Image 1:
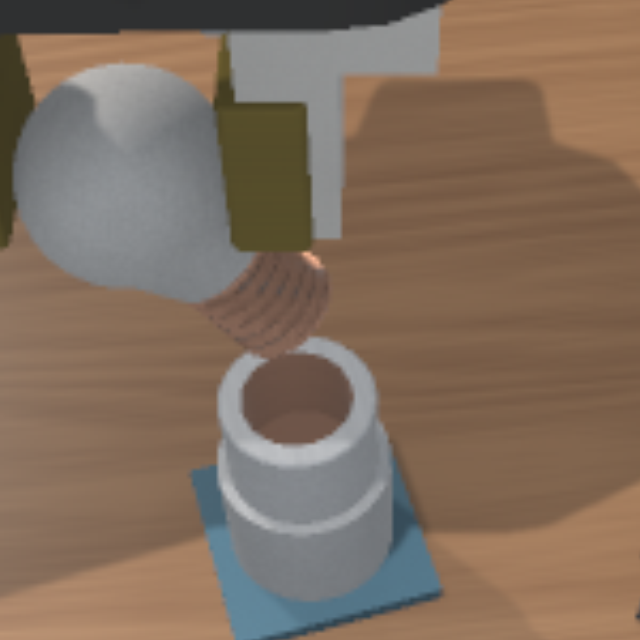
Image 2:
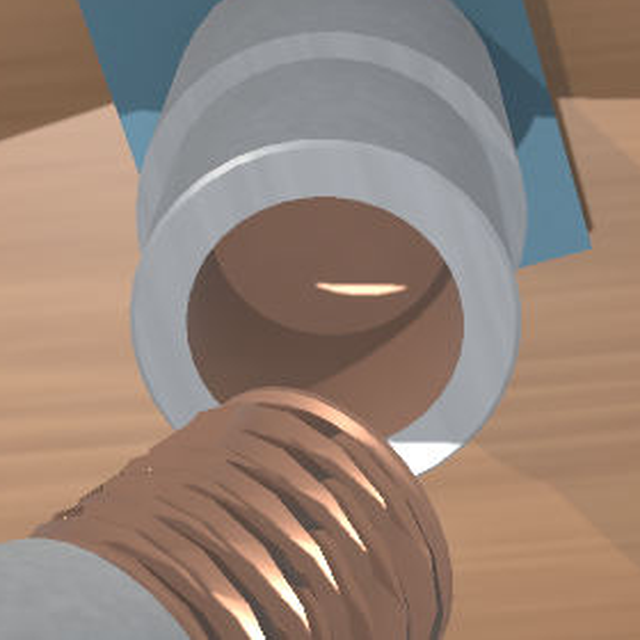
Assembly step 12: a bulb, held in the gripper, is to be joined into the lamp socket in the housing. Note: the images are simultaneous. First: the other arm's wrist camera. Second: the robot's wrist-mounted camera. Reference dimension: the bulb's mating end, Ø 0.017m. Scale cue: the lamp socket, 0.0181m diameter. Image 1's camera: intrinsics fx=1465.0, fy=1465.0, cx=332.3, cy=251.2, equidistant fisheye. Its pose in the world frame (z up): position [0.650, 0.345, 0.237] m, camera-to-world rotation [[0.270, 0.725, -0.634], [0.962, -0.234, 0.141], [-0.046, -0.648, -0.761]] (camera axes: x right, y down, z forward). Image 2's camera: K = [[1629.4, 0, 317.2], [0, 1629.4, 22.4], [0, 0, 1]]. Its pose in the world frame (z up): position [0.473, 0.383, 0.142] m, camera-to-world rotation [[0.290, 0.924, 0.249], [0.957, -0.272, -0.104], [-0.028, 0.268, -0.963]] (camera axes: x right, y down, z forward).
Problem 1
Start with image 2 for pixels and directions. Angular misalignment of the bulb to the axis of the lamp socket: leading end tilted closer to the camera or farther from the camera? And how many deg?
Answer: closer, 3 degrees
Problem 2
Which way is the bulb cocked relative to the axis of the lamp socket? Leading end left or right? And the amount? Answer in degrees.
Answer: right, 33 degrees
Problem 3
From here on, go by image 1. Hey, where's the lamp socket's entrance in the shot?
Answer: [296, 398]
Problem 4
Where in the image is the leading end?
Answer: [288, 310]
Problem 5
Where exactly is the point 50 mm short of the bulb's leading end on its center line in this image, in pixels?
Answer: [51, 114]
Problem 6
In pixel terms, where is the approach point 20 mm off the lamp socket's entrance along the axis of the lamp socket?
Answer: [287, 321]
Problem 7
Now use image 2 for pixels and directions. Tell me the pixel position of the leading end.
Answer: [320, 531]
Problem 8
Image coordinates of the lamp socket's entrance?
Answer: [324, 326]
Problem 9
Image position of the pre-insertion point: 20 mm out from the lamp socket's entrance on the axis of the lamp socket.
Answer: [315, 495]
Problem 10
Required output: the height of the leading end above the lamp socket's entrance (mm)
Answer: 22.9 mm
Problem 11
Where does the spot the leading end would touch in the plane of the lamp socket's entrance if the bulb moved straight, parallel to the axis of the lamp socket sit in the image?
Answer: [329, 331]
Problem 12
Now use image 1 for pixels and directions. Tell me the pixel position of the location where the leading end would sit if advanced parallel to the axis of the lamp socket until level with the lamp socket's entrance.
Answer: [298, 399]
